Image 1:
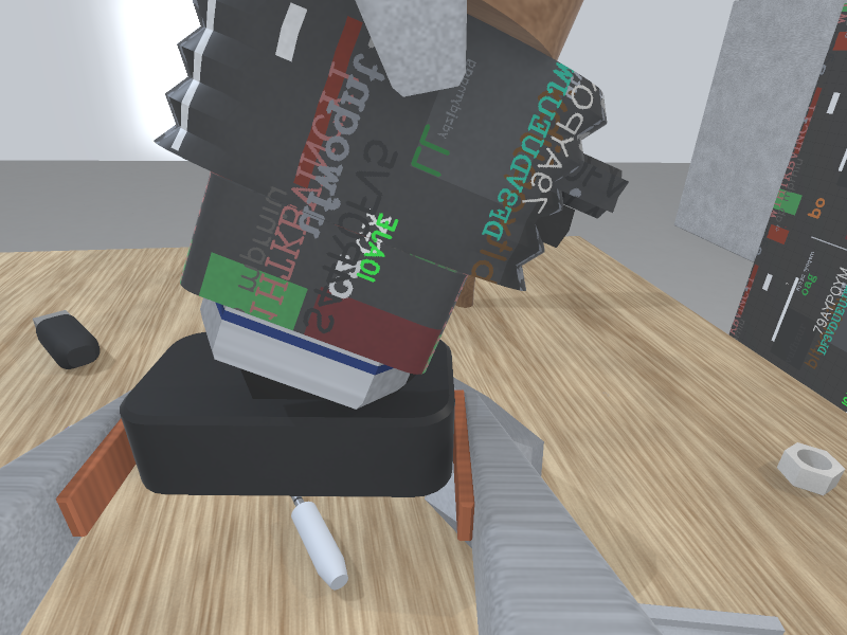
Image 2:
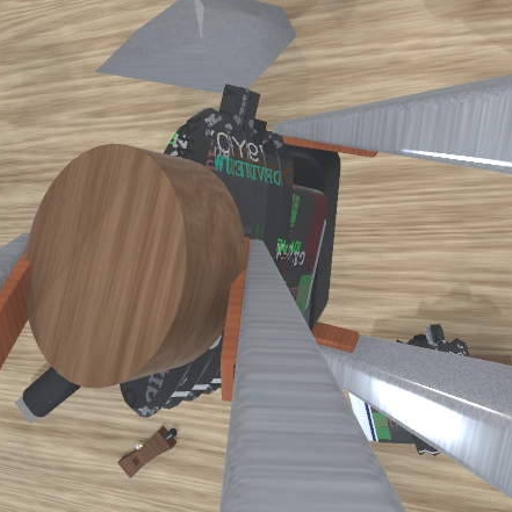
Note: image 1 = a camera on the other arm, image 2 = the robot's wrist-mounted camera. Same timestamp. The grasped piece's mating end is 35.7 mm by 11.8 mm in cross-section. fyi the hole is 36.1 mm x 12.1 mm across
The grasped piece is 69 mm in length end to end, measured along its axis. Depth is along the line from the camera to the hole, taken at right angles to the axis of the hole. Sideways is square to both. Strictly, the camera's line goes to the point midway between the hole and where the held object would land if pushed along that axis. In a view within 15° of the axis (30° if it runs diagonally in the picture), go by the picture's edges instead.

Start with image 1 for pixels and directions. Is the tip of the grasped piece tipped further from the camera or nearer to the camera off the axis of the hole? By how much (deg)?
4° nearer
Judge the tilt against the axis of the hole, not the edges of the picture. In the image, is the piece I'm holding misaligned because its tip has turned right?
No
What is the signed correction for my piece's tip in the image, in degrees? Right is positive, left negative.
24°
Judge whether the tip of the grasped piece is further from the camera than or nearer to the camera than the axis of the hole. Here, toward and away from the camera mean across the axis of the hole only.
nearer
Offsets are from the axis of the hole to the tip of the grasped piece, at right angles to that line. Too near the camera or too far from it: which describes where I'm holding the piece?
Too near the camera.
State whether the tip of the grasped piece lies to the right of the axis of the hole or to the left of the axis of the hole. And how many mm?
5.0 mm left
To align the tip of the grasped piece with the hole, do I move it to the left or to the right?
right
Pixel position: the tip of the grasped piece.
(294, 369)
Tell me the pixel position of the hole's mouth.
(327, 379)
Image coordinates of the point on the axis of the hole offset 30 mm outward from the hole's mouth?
(311, 212)
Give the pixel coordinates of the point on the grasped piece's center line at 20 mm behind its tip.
(337, 251)
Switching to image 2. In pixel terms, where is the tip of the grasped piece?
(297, 258)
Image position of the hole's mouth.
(277, 229)
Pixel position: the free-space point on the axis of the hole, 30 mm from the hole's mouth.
(229, 280)
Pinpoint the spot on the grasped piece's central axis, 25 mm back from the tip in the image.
(247, 259)
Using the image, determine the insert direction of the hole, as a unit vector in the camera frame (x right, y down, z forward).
[0.37, -0.27, 0.89]
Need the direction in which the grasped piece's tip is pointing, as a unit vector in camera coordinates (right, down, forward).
[0.47, 0.13, 0.87]
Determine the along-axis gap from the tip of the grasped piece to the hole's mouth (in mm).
7.3
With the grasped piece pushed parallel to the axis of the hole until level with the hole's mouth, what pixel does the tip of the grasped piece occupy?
(306, 246)
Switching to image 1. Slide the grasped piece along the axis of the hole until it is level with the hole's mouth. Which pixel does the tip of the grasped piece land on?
(299, 407)
